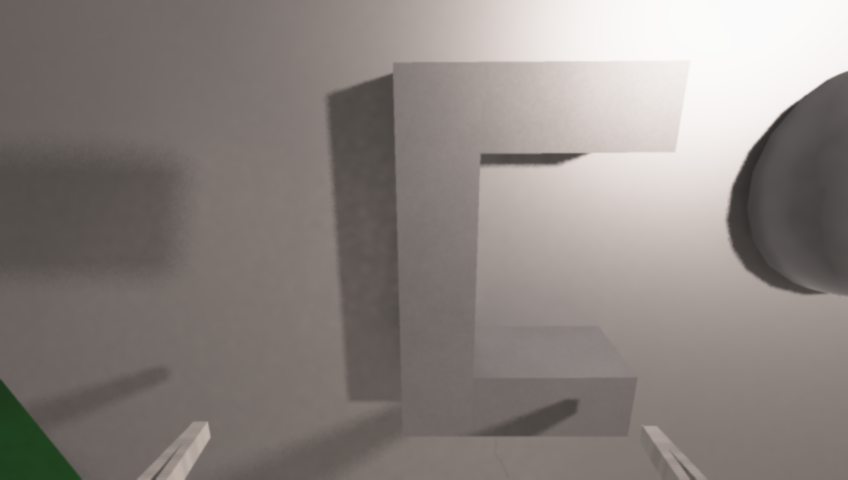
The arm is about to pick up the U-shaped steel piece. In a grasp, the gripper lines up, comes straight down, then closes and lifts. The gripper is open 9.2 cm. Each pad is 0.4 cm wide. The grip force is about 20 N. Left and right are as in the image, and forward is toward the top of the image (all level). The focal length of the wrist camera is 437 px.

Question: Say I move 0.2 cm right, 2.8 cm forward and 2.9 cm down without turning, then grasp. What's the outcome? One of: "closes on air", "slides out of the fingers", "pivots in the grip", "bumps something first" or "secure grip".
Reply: secure grip

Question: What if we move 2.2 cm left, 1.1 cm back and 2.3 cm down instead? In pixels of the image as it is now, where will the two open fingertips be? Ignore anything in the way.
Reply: (176, 402) and (514, 405)
